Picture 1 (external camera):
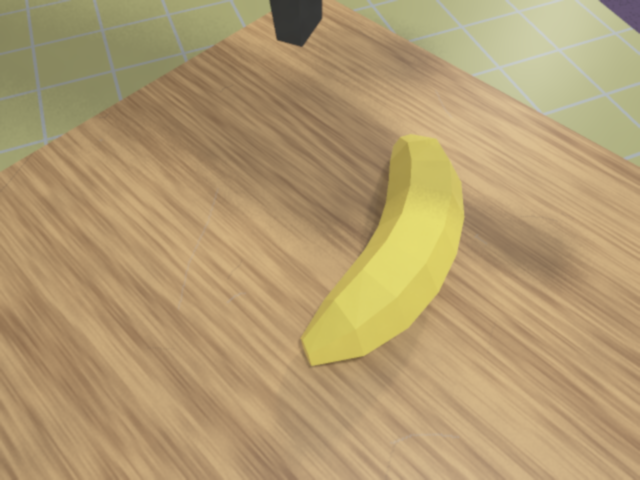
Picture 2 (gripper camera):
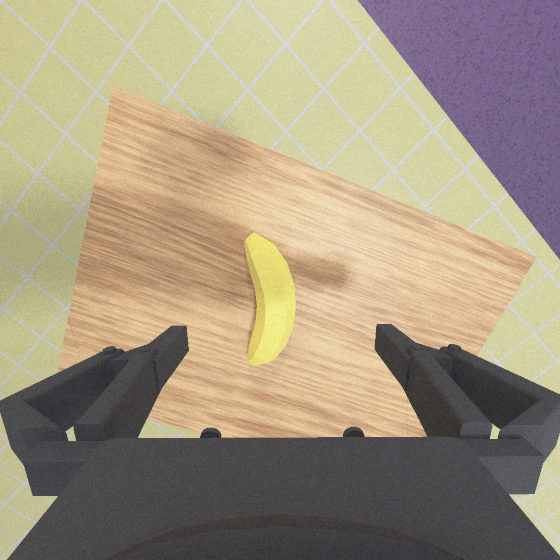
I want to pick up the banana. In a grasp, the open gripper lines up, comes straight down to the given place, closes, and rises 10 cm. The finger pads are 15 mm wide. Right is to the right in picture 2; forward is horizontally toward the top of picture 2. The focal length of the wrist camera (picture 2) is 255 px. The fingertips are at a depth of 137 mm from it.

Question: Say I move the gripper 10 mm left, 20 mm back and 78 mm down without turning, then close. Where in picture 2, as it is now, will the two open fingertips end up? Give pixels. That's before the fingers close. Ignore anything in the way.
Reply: (210, 318) and (328, 318)

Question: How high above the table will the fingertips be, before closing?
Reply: 11 mm

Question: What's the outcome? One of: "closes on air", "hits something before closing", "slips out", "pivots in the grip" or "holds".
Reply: holds
